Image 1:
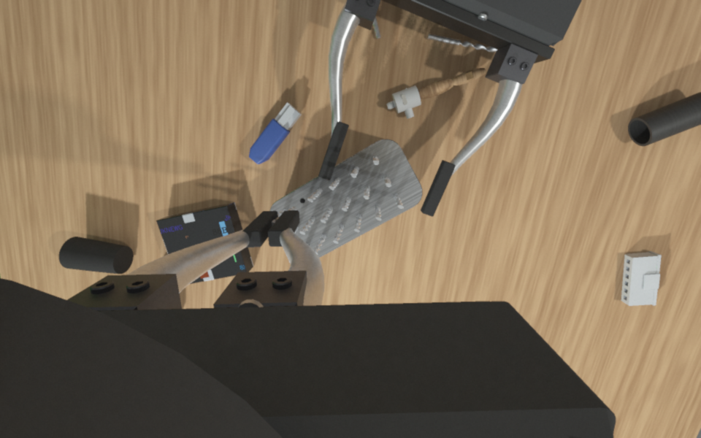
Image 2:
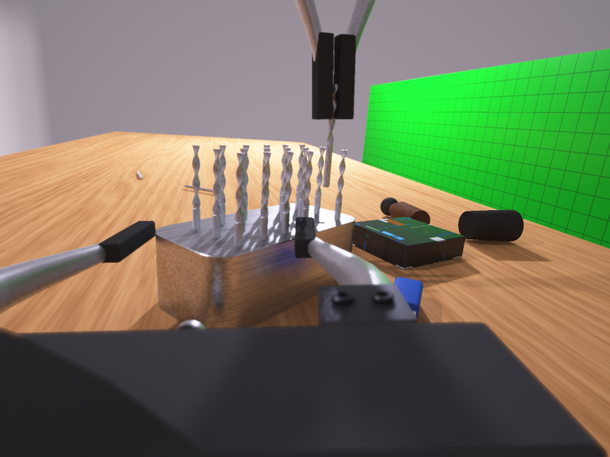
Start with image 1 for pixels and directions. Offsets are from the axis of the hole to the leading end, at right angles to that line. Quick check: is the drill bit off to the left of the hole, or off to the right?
It's off to the left.
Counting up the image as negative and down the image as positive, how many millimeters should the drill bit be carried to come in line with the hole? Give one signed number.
-2.1 mm
